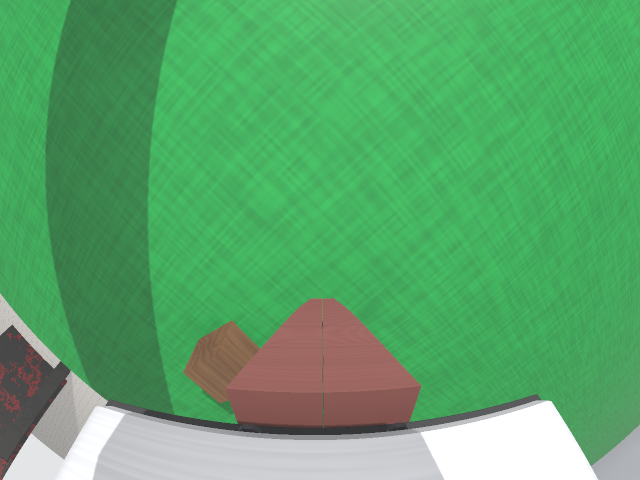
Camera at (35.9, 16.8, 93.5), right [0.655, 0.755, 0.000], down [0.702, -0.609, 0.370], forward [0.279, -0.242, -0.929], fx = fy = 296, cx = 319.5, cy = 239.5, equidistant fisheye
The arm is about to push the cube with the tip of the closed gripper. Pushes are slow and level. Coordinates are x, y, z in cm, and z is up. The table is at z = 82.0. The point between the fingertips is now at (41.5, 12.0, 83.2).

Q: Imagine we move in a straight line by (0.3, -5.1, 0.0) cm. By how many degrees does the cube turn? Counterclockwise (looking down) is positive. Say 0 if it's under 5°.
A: -33

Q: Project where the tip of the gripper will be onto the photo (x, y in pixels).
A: (249, 367)

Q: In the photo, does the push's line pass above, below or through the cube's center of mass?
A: Below it
